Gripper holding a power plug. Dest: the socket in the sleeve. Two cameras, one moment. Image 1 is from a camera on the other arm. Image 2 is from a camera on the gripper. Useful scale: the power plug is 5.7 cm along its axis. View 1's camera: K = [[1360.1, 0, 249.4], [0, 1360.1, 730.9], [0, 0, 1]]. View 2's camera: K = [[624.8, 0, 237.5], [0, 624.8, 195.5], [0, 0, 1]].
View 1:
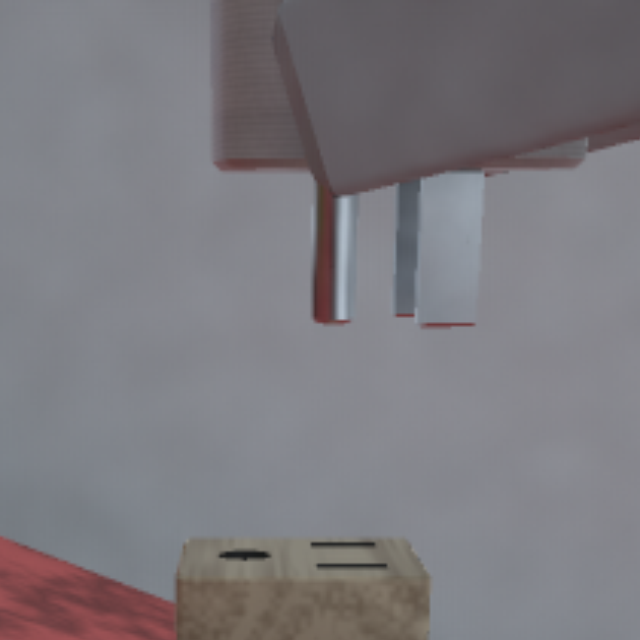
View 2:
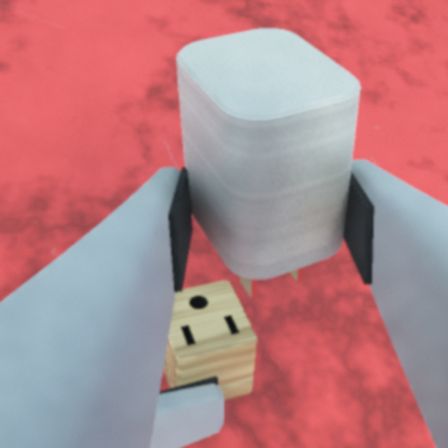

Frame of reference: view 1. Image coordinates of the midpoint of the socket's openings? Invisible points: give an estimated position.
[299, 555]
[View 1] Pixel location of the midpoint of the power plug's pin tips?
[386, 321]
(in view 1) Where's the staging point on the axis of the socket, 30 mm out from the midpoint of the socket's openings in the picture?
[303, 258]
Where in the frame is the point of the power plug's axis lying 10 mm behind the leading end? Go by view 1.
[389, 225]
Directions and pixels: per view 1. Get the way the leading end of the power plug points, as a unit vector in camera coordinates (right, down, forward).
[0.00, 0.93, 0.37]
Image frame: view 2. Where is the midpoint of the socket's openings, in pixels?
[204, 316]
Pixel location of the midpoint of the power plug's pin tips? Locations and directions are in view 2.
[261, 269]
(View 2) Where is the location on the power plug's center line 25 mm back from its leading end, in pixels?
[262, 191]
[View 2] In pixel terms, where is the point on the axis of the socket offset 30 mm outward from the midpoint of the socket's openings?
[206, 235]
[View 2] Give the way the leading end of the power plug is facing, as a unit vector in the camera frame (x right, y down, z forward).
[0.02, 0.80, 0.60]
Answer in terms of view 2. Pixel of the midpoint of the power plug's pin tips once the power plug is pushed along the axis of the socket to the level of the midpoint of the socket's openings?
[255, 331]
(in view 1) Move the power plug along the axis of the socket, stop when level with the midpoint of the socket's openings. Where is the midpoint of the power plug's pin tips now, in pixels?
[379, 536]
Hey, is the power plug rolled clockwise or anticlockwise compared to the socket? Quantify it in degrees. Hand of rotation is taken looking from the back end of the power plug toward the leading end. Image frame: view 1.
6 degrees anticlockwise
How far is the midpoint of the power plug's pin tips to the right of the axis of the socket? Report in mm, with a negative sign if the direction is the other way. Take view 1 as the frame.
8.8
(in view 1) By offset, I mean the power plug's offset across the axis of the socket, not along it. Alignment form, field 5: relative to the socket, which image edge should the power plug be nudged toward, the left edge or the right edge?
Left edge
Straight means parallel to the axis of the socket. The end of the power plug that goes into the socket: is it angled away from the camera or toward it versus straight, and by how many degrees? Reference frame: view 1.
Away from the camera, 4°
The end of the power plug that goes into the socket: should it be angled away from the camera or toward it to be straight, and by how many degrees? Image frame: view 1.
Toward the camera, 4°
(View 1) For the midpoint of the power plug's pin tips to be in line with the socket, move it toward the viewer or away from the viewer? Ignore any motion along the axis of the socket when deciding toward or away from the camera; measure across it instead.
toward
